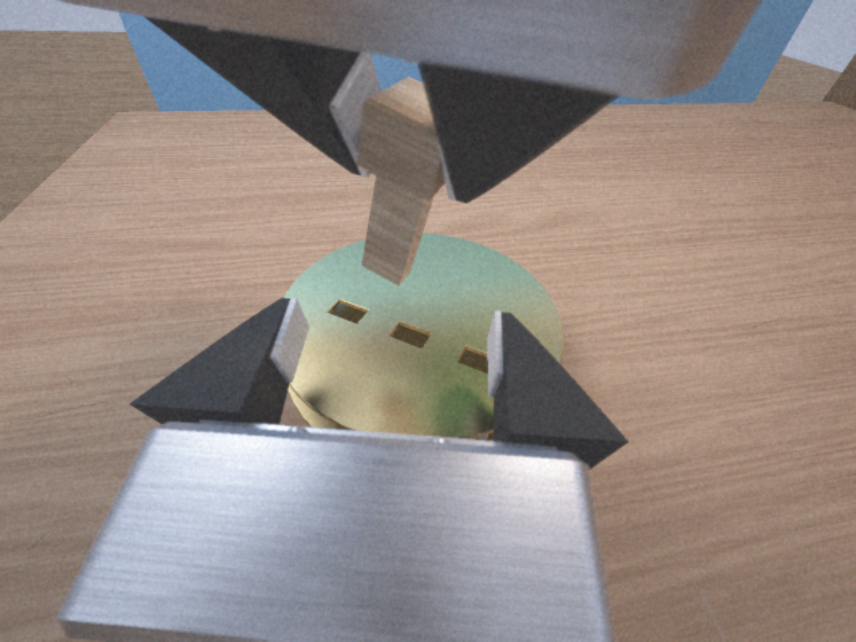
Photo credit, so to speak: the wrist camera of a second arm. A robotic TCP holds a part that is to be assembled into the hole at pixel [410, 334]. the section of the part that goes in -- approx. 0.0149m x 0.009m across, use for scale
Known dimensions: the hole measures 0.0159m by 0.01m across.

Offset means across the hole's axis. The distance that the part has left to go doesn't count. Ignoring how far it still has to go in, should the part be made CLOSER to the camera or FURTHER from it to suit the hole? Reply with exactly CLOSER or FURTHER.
FURTHER

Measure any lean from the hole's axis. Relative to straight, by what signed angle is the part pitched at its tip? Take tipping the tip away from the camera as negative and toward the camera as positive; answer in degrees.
-8°

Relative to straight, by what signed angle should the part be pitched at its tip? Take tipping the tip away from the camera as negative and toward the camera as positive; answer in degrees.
+8°

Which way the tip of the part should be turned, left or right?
It should be turned to the right.

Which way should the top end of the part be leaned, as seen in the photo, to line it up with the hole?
Left

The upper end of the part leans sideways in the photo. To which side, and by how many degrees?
Right, 11°

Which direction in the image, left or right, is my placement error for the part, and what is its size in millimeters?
Left, 9.1 mm

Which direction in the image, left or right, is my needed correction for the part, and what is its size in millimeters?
Right, 9.1 mm

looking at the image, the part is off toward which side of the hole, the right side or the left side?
the left side
